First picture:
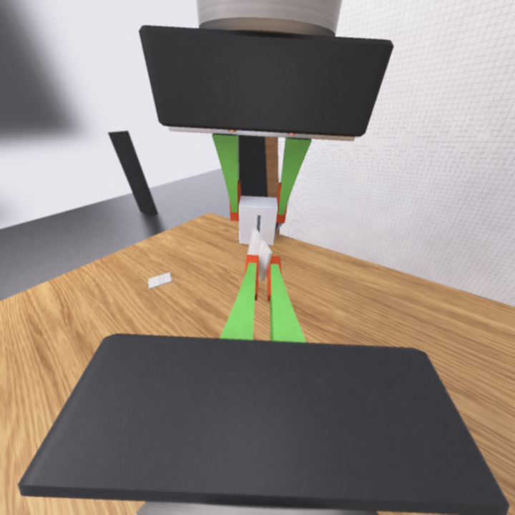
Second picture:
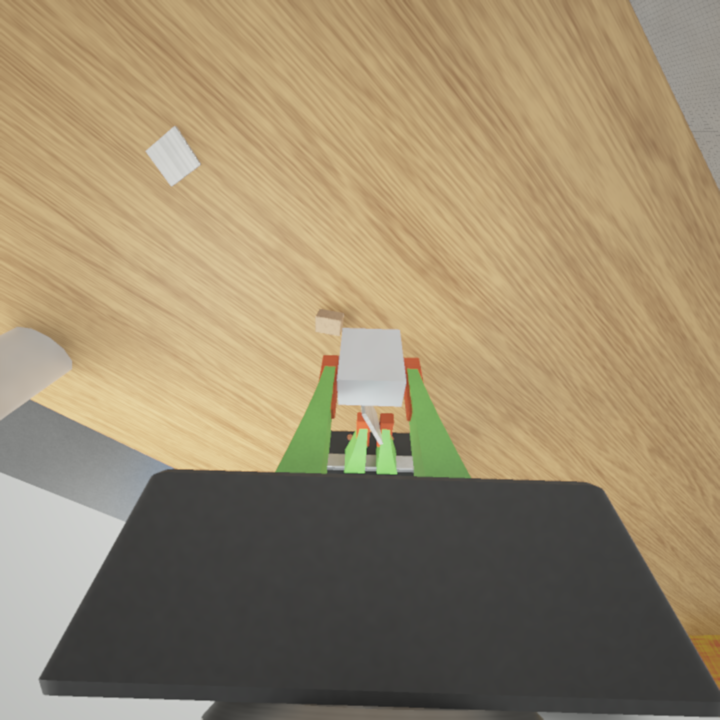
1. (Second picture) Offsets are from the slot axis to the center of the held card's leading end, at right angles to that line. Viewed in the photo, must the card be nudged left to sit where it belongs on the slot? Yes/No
No

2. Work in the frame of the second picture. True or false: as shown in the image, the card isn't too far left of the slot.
False

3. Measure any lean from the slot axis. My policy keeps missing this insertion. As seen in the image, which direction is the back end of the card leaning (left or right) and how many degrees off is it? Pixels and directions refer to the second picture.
Right, 21 degrees

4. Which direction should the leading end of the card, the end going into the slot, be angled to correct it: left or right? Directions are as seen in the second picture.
right

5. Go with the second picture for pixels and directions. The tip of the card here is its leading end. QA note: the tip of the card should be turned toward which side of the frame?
Right
